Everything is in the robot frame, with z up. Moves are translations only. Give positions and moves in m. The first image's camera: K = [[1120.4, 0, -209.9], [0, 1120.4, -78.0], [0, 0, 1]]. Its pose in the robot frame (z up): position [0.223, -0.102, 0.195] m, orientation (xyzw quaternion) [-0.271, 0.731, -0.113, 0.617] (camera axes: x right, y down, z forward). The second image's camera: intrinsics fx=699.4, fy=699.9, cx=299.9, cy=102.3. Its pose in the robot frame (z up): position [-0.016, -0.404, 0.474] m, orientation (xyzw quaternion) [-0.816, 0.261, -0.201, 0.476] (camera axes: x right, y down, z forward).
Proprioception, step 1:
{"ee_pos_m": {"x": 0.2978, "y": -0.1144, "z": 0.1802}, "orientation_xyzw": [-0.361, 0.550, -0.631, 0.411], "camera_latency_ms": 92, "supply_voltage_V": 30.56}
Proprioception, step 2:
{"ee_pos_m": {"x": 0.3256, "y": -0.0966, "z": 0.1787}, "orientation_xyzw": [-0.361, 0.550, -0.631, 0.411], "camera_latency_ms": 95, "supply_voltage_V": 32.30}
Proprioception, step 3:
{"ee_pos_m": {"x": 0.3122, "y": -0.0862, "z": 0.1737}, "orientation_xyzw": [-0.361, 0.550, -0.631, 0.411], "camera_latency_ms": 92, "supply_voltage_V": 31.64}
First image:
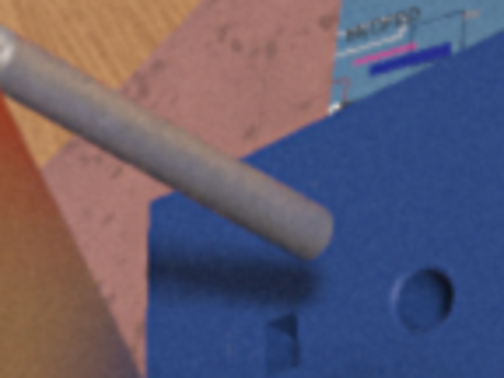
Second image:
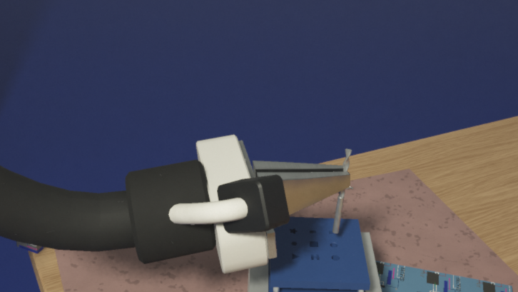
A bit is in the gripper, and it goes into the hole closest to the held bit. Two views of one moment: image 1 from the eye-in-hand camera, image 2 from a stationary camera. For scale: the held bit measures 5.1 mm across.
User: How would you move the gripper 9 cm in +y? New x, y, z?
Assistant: {"x": 0.3122, "y": 0.0038, "z": 0.1737}
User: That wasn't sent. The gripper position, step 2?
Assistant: {"x": 0.3256, "y": -0.0966, "z": 0.1787}
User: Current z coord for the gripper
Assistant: 0.1737
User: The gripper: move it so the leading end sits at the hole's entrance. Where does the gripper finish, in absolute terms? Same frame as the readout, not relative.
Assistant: {"x": 0.3122, "y": -0.0862, "z": 0.1608}
